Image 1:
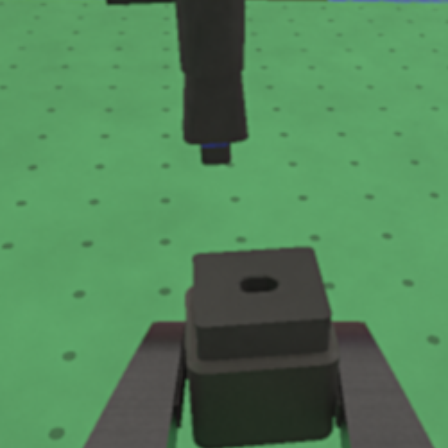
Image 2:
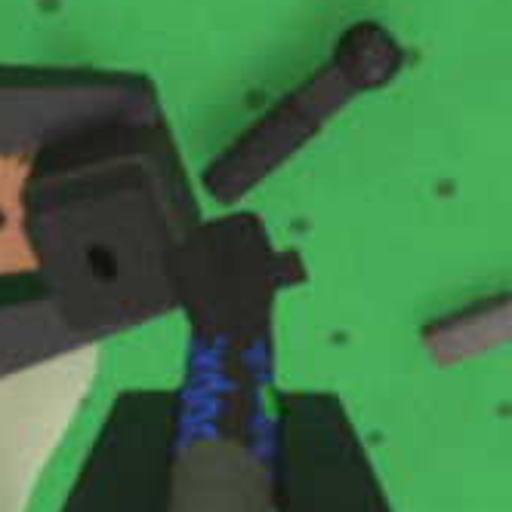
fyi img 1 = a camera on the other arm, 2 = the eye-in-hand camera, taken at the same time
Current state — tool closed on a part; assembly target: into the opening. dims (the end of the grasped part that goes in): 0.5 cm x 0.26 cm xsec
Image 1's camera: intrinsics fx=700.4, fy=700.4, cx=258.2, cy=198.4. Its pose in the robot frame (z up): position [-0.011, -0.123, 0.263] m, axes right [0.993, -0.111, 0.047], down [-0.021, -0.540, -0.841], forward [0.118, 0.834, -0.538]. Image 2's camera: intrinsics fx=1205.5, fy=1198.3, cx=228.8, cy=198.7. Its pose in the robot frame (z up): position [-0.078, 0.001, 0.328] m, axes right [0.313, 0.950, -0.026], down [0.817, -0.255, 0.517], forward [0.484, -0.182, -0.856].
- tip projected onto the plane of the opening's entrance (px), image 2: (241, 194)
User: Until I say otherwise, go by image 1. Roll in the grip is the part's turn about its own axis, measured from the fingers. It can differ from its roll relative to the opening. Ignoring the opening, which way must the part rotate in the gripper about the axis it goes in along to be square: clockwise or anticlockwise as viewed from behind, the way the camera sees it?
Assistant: clockwise
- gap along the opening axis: 8.6 mm
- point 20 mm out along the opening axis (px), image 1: (258, 161)
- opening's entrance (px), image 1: (258, 283)
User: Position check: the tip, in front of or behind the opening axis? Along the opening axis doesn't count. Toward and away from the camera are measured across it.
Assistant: behind
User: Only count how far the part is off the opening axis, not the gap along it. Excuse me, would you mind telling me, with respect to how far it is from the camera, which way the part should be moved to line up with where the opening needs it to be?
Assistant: Nearer the camera
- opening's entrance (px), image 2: (101, 263)
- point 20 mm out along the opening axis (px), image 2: (78, 353)
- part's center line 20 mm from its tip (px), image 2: (233, 322)
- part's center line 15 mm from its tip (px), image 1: (212, 73)
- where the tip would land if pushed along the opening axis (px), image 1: (218, 206)
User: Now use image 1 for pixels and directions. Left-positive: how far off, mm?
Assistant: 6.0 mm
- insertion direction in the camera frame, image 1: [0.00, 0.84, 0.54]
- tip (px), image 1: (216, 161)
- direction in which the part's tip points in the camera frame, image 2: [0.04, -0.48, 0.88]
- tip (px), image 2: (238, 228)
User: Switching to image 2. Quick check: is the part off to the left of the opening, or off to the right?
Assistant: It's off to the right.
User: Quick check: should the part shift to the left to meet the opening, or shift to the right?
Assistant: It should shift to the left.
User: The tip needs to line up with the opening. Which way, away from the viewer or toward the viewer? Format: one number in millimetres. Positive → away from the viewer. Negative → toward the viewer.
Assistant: 13.5
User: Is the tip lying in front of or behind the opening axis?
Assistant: in front
